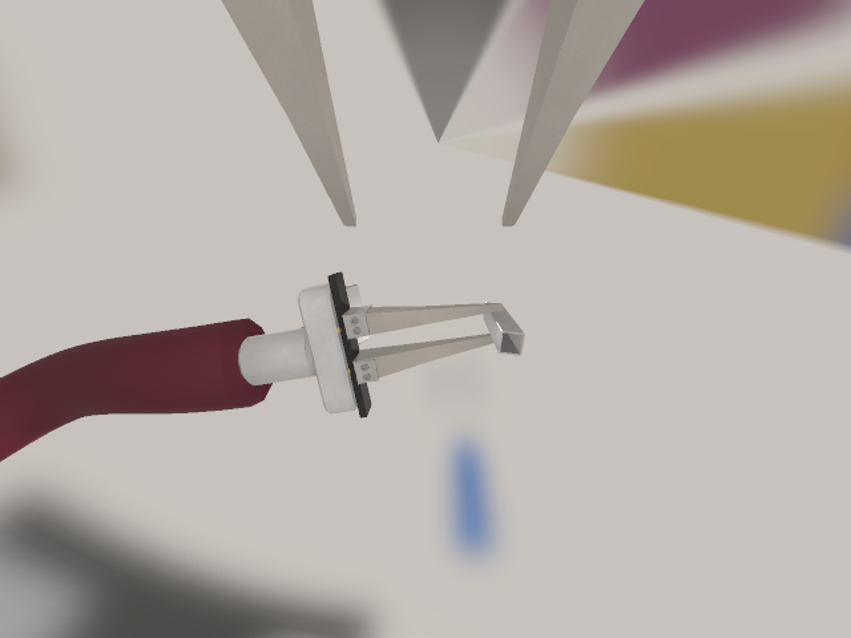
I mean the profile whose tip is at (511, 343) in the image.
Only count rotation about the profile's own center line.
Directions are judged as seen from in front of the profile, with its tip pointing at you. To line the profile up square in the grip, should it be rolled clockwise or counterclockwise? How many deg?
16 degrees counterclockwise
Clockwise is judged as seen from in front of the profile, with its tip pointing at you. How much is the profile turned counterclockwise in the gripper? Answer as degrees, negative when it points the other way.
-16
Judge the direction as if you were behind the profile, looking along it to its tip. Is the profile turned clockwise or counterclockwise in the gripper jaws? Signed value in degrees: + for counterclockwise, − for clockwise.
16
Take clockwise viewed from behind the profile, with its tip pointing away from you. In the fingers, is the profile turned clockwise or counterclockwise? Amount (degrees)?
16 degrees counterclockwise
